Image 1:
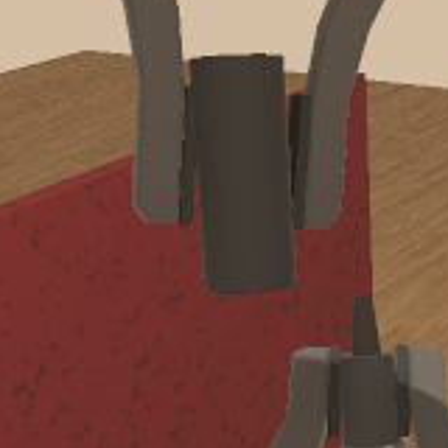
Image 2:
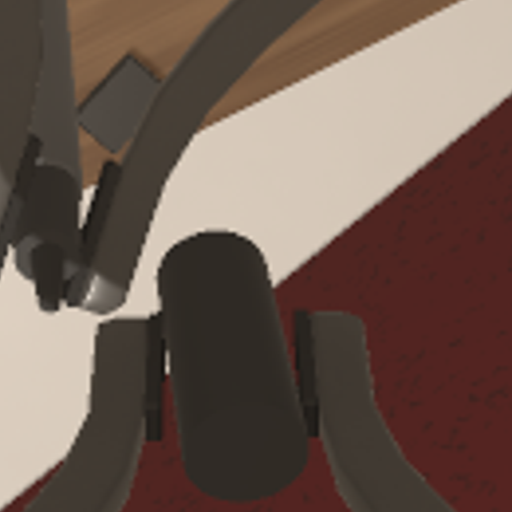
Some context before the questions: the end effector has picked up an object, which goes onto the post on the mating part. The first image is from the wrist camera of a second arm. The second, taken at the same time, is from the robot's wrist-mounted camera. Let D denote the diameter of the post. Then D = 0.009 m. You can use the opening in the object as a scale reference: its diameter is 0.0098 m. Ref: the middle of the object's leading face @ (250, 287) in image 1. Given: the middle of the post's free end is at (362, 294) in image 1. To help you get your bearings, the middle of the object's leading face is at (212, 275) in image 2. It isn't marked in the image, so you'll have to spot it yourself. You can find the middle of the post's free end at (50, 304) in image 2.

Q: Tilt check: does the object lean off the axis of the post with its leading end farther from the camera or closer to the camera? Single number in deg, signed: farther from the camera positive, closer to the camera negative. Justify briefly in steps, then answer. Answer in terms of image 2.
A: Leading end at (212, 275)
30 mm back along its center line: (245, 446)
If it were straight, that would be at (244, 458)
The difference has a component of 10.9 px closer to the camera
At about 7.21 px/mm, that's 10.9 / 7.21 = 1.5 mm
Its rear end leans asin(1.5 / 30) = 3° that way, so its leading end points farther from the camera
So: 3

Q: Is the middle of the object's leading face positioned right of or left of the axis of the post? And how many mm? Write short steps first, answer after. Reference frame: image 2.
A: Leading end at (212, 275), post at (50, 304)
Gap along the axis ≈ 2.8 mm
Pushed straight on, it lands at (209, 261)
Its miss has a component of 163.1 px right
Scale that way ≈ 8.66 px/mm
Offset = 163.1 / 8.66 = 18.8 mm
So: 18.8 mm right

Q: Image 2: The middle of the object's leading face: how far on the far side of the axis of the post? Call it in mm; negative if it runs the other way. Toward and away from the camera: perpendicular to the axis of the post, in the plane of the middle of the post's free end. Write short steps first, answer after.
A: Image 2: leading end at (212, 275), post at (50, 304)
Image 1: leading end at (250, 287), post at (362, 294)
Let g be the gap along the axis, d the offset away from image 2's camera, and s the offset to the right in image 2
s ≈ 18.8 mm
In image 2 it looks -2.2 mm out along the axis: 0.62 g + 0.78 d - 0.06 s = -2.2
In image 1 it looks 1.9 mm out along the axis: 1.0 g + 0.07 d - 0.03 s = 1.9
Solving: g = 2.7 mm, d = -3.5 mm
So: -3.5
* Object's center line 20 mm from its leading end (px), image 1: (241, 141)
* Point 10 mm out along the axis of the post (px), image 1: (358, 226)
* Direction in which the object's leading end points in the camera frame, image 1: [0.04, 0.98, 0.17]
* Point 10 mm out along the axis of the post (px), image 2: (53, 359)
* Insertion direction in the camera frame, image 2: [-0.10, -0.64, 0.76]
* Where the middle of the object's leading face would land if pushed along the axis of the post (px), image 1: (252, 307)

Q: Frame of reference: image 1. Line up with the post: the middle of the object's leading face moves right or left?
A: Right

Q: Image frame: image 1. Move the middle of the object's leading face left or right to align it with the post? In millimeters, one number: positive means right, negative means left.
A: 15.9
